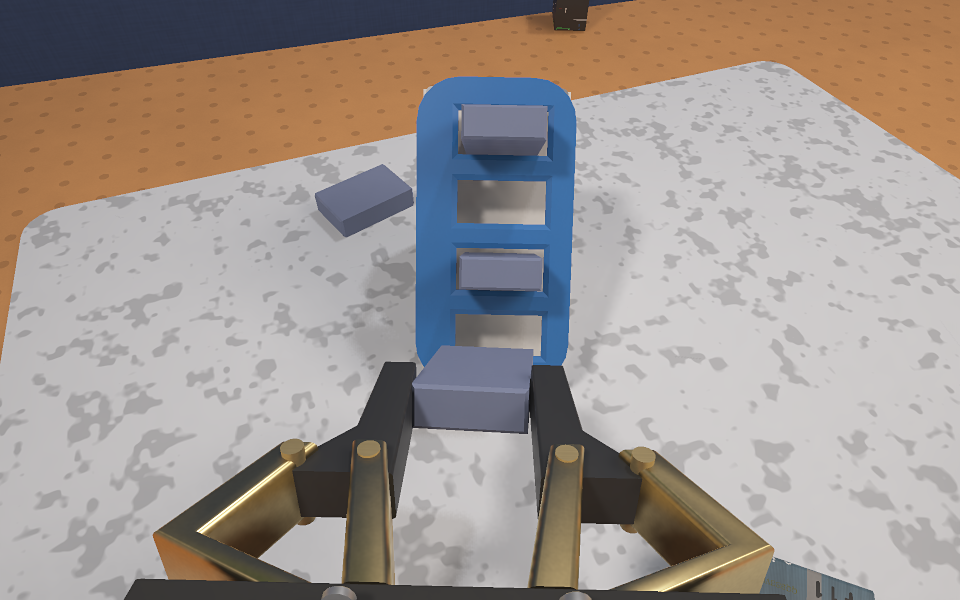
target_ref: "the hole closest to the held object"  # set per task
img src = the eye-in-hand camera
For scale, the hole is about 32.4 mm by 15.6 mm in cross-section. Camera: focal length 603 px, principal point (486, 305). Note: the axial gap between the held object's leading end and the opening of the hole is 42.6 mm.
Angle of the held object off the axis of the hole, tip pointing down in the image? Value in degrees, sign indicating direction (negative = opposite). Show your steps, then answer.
Tip at (487, 364)
30 mm back along its center line: (475, 393)
If it were straight, that would be at (486, 390)
The difference has a component of 3.8 px down in the image
At about 3.81 px/mm, that's 3.8 / 3.81 = 1.0 mm
Its rear end leans asin(1.0 / 30) = 2° that way, so its tip points up in the image
So: -2

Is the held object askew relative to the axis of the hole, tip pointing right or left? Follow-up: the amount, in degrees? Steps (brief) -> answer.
Tip at (487, 364)
30 mm back along its center line: (475, 393)
If it were straight, that would be at (486, 390)
The difference has a component of 10.8 px left
At about 3.91 px/mm, that's 10.8 / 3.91 = 2.8 mm
Its rear end leans asin(2.8 / 30) = 5° that way, so its tip points right
So: 5 deg right
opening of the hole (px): (498, 335)
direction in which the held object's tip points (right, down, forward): [0.10, -0.16, 0.98]
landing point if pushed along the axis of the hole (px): (488, 339)
